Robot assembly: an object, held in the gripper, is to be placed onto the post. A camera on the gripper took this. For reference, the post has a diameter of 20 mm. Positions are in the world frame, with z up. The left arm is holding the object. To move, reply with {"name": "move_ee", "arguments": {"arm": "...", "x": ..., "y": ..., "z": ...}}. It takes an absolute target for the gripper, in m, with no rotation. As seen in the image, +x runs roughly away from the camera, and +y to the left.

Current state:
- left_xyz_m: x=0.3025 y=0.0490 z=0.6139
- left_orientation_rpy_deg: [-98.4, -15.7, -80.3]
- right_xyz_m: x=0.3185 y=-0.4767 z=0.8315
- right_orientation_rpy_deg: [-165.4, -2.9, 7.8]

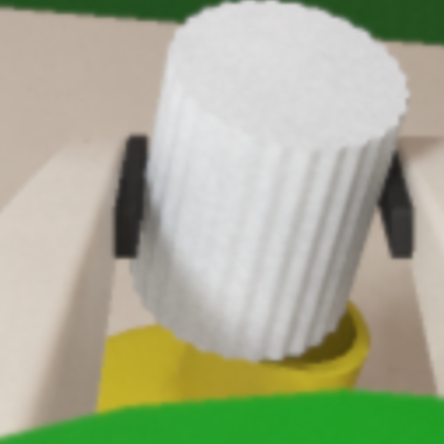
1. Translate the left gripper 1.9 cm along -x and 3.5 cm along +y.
{"name": "move_ee", "arguments": {"arm": "left", "x": 0.2835, "y": 0.0840, "z": 0.6139}}
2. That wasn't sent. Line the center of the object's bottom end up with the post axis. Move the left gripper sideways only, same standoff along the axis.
{"name": "move_ee", "arguments": {"arm": "left", "x": 0.3075, "y": 0.0421, "z": 0.6139}}
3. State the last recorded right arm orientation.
[-165.4, -2.9, 7.8]
